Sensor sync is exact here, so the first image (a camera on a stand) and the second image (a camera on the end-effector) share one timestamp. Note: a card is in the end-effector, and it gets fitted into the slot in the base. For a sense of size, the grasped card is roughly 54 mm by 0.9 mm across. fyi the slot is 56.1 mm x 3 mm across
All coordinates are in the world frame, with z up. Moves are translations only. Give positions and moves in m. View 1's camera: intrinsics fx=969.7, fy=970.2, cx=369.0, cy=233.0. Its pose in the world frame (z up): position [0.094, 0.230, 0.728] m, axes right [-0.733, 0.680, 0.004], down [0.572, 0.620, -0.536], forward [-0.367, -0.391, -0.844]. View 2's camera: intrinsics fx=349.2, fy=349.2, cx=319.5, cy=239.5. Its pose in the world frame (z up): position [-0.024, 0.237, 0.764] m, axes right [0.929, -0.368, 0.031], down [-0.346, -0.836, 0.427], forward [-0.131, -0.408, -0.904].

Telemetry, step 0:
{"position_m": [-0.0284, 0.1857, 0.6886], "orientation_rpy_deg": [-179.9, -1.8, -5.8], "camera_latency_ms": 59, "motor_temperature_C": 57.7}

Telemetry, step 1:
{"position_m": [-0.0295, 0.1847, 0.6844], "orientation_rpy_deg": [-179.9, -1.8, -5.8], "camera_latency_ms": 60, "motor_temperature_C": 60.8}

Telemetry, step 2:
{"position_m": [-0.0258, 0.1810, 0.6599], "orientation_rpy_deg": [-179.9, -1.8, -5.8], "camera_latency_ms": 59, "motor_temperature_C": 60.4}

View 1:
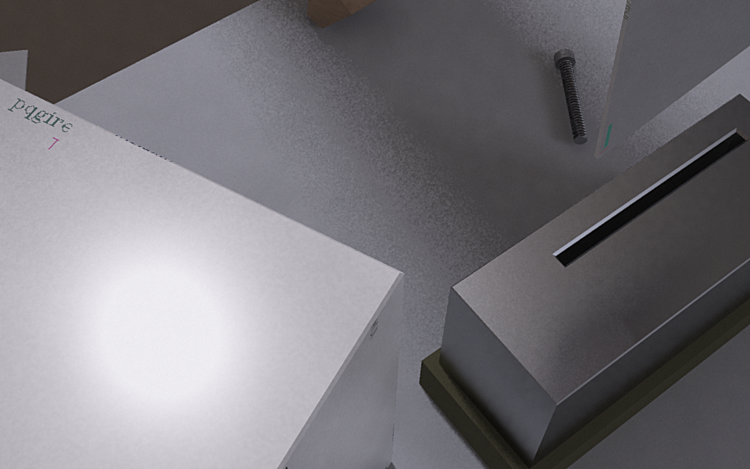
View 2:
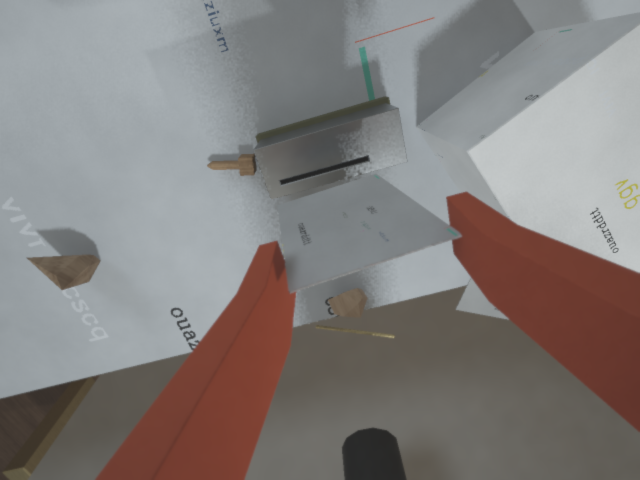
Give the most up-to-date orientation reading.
[-179.9, -1.8, -5.8]
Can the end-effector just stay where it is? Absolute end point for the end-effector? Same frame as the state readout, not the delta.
[-0.0258, 0.1810, 0.6599]
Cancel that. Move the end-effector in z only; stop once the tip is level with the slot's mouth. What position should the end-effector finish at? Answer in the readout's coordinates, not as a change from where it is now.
[-0.0258, 0.1810, 0.6229]
